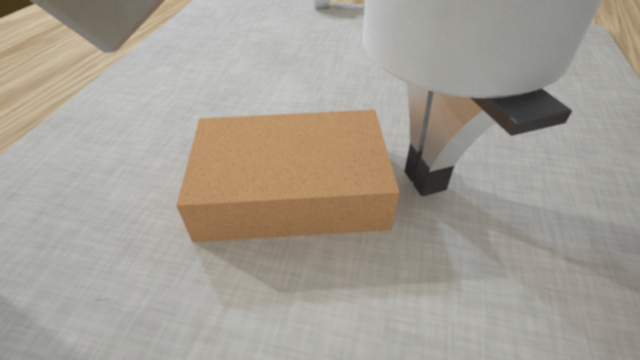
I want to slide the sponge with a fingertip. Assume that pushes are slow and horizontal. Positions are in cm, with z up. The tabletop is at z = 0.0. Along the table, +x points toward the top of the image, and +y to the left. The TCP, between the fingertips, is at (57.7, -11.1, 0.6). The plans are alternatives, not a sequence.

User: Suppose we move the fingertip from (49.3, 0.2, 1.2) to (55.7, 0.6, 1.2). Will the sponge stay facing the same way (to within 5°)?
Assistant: No.

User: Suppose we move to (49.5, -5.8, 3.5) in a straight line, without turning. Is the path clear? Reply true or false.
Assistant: false

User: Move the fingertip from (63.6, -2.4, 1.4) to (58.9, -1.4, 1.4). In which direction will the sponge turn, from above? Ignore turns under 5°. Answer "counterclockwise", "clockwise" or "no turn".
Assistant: counterclockwise

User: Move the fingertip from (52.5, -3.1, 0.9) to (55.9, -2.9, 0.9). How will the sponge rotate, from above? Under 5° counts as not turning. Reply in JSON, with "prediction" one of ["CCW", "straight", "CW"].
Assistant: {"prediction": "CW"}

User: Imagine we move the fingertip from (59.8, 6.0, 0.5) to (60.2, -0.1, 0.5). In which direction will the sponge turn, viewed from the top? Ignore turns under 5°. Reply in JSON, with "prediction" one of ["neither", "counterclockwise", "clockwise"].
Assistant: {"prediction": "clockwise"}

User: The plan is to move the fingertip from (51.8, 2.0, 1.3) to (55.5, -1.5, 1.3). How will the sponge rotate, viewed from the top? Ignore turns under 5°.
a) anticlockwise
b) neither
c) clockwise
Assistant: c

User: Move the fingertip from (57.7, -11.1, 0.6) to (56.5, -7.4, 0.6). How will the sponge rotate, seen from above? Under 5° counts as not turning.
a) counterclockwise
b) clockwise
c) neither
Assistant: b

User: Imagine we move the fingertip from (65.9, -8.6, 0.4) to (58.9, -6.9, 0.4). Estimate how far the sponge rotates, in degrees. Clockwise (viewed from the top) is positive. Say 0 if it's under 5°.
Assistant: 26

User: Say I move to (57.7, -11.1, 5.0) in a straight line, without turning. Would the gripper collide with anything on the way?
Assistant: No.
